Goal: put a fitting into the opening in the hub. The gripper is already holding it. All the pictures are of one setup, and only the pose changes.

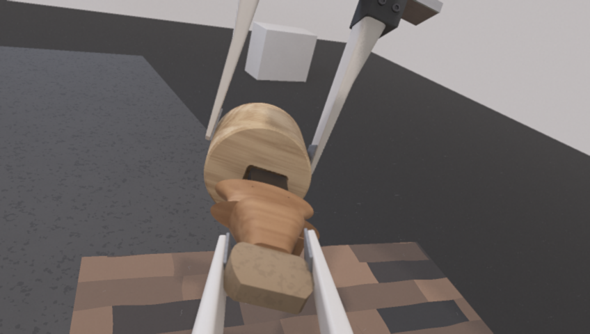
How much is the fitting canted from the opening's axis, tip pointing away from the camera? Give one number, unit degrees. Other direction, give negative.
0

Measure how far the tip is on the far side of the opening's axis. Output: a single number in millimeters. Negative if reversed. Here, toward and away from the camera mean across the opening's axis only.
-0.8

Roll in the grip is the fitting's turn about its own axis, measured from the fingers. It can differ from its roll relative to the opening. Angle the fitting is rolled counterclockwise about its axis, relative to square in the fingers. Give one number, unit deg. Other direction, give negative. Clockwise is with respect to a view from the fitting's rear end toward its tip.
-22
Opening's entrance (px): (263, 184)
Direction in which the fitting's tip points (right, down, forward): [-0.09, -0.44, 0.89]

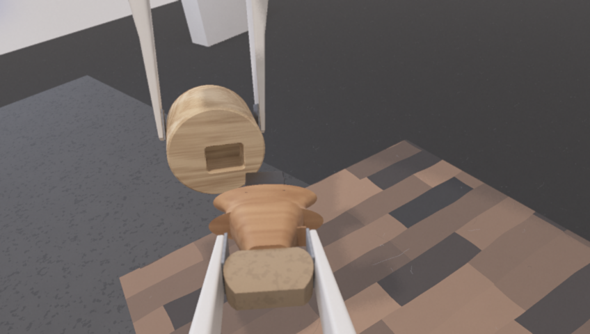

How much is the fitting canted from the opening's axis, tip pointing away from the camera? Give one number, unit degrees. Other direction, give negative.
7

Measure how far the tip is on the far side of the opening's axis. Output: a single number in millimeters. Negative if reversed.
3.8

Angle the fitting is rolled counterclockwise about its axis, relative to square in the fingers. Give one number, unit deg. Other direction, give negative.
0
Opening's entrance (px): (225, 158)
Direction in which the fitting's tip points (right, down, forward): [-0.09, -0.44, 0.89]

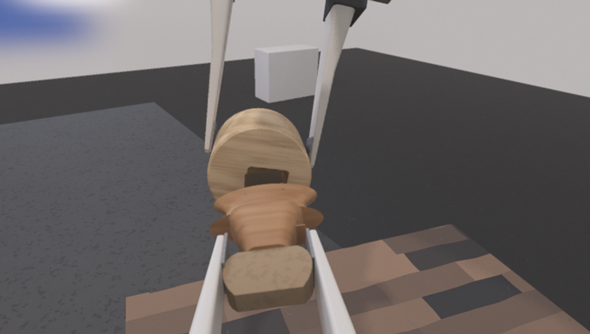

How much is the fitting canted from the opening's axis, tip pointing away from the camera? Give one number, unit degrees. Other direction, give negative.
-4

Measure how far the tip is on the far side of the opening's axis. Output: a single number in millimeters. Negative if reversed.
-2.5

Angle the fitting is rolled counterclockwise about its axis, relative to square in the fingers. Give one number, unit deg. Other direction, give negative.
4
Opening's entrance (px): (266, 183)
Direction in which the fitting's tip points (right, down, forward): [-0.09, -0.44, 0.89]

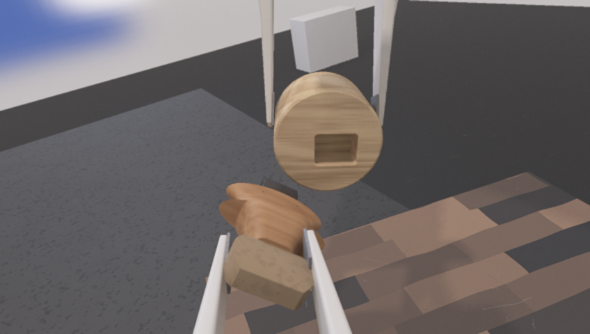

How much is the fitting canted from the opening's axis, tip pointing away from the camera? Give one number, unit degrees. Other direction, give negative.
7

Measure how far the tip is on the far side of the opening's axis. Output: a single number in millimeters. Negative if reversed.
17.1

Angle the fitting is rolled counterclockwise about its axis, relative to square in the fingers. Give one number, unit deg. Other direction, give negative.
-26
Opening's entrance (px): (336, 150)
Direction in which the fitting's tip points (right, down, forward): [-0.01, -0.33, 0.94]

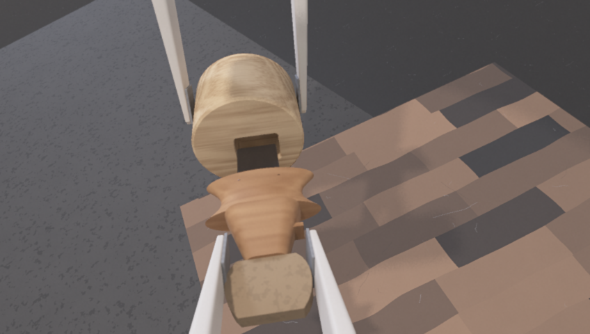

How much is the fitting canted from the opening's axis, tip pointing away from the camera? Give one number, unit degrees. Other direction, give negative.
0

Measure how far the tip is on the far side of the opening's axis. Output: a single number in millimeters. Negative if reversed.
0.2

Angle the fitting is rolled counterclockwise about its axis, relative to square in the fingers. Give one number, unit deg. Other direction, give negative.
6
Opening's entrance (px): (258, 149)
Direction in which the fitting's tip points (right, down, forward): [-0.12, -0.71, 0.70]

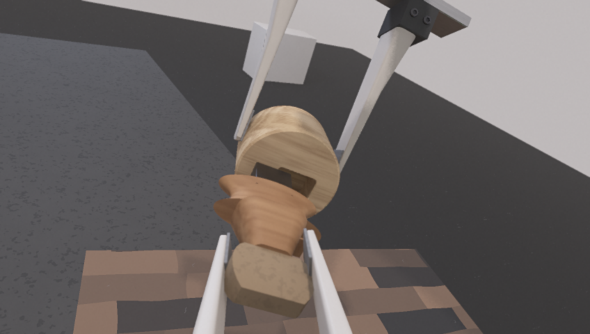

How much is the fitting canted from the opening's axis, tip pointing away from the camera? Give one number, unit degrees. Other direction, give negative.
-3

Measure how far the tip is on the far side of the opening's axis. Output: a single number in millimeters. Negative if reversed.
-6.5

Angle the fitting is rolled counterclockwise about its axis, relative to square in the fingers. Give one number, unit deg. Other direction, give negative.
-24
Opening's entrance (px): (292, 187)
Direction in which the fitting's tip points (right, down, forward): [-0.06, -0.49, 0.87]

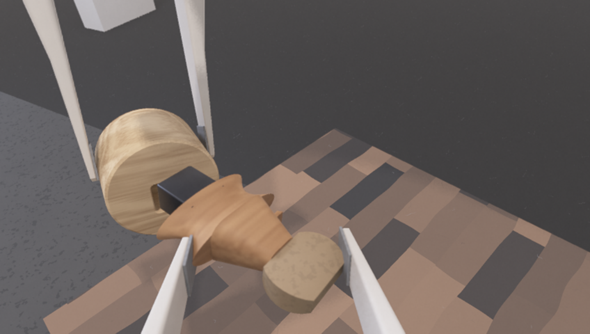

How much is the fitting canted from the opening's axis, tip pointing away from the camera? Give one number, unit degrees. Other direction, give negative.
-14

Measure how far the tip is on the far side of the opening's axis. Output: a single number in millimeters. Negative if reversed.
-13.6

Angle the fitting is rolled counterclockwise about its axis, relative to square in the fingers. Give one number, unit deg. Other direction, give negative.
-9
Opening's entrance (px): (175, 194)
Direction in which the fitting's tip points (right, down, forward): [-0.81, -0.43, 0.40]

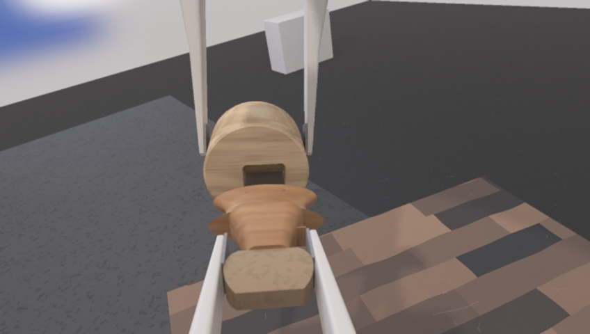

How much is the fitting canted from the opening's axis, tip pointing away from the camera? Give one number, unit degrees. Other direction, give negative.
0

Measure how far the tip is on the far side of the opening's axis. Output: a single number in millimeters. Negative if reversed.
0.0

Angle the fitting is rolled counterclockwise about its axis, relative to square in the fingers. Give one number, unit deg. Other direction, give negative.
0
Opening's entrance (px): (264, 179)
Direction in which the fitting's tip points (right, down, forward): [-0.09, -0.44, 0.89]
